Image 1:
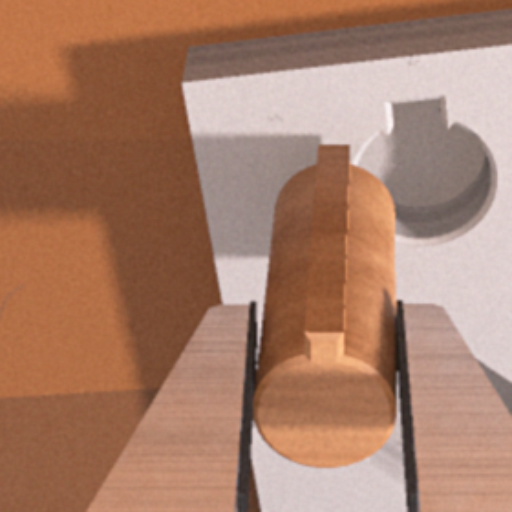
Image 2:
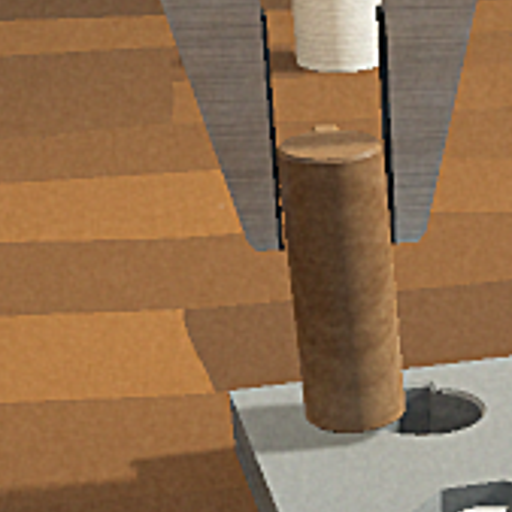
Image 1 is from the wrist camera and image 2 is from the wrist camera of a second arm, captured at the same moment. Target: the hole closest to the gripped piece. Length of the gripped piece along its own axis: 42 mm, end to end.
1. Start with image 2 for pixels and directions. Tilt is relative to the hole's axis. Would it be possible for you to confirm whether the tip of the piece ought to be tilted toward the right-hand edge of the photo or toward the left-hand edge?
It ought to be tilted toward the left-hand edge.
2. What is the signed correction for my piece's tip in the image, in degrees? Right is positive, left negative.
-2°
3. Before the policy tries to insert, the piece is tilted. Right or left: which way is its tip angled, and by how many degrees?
Right, 2 degrees
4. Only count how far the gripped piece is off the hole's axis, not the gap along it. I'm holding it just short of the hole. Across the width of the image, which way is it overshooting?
To the left.
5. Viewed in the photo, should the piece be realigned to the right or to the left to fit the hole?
Right
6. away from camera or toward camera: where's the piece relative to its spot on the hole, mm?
toward camera, 4 mm
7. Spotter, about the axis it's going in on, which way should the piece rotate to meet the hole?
Counterclockwise
